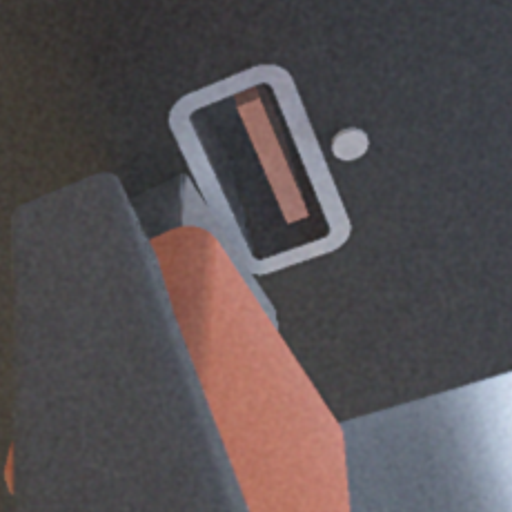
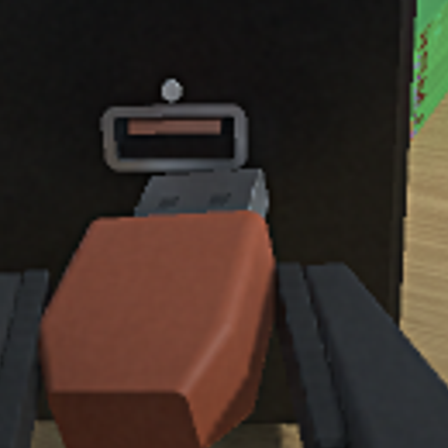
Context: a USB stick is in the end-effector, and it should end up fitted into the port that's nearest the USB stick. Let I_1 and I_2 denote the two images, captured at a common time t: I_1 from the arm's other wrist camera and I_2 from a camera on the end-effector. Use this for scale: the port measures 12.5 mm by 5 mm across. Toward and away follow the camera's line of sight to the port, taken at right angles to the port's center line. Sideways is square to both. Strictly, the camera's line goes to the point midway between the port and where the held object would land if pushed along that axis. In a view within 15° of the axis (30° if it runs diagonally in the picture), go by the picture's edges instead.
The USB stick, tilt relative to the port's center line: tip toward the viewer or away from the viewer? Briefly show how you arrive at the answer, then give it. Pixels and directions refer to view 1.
Tip at (200, 257)
10 mm back along its center line: (194, 345)
If it were straight, that would be at (220, 359)
The difference has a component of 17.1 px toward the viewer
At about 12.85 px/mm, that's 17.1 / 12.85 = 1.3 mm
Its back end leans asin(1.3 / 10) = 7° that way, so its tip points away from the viewer
Final answer: away
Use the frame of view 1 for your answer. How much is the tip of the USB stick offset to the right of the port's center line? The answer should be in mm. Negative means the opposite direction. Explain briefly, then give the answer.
Tip at (200, 257), port at (261, 175)
Gap along the axis ≈ 1.2 mm
Pushed straight in, it lands at (198, 246)
Its miss has a component of 78.1 px to the left
Scale that way ≈ 16.56 px/mm
Offset = 78.1 / 16.56 = 4.7 mm
Final answer: -4.7
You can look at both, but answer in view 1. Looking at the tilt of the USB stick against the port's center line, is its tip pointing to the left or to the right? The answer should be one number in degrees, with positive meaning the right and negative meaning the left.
7
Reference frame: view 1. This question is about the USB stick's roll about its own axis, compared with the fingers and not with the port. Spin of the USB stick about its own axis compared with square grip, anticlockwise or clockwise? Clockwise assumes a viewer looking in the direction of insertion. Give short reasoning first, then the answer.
Across its tip, its midline runs from (168, 272) to (232, 243)
Square in the fingers, that would run from (165, 266) to (235, 248)
So it's rolled about 12° anticlockwise
Final answer: anticlockwise
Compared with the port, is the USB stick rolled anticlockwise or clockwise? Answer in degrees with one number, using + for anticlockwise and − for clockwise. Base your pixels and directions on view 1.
9
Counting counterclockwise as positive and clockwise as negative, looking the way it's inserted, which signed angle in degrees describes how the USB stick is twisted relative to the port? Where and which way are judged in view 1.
9°
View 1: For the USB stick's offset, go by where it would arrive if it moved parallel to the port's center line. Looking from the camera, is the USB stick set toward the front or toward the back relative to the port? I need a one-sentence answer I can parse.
It is set toward the back.
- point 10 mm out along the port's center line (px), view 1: (288, 272)
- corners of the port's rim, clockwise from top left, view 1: (186, 112), (269, 79), (333, 234), (254, 262)
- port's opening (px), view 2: (174, 138)
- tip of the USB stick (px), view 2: (209, 189)
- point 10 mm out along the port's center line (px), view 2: (165, 182)
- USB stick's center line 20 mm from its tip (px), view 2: (165, 311)
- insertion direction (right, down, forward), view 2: [0.08, -0.44, 0.89]
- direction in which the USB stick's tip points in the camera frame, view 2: [0.23, -0.52, 0.82]
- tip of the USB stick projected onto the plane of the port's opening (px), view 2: (210, 183)
